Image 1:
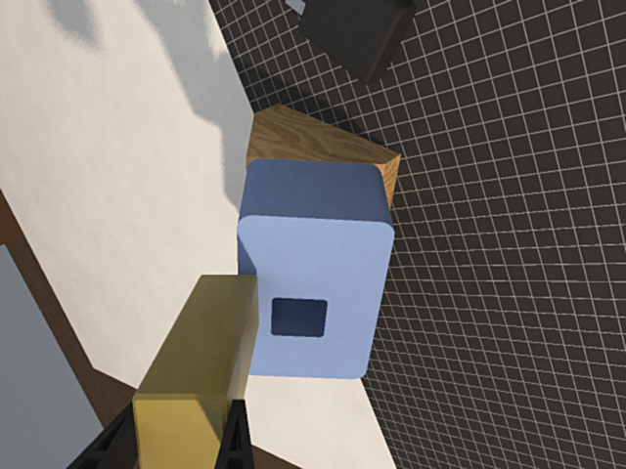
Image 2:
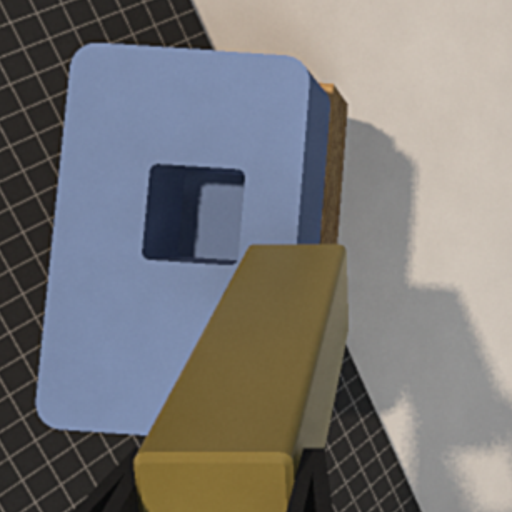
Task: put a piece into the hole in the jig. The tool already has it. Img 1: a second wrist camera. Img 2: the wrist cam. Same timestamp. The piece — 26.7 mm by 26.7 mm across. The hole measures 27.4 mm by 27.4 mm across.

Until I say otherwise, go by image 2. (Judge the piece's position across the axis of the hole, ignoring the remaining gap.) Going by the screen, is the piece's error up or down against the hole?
The error is down on the screen.
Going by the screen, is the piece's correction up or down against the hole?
The correction is up on the screen.
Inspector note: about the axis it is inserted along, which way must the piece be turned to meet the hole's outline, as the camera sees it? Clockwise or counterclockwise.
clockwise
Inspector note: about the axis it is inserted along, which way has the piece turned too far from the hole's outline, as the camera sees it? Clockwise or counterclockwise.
counterclockwise
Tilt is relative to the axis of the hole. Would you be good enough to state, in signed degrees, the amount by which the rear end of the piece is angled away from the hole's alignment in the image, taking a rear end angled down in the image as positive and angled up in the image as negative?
+21°
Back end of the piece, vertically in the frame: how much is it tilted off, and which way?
21°, down
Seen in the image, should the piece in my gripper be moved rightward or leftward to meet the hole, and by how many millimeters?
Leftward, 31.4 mm
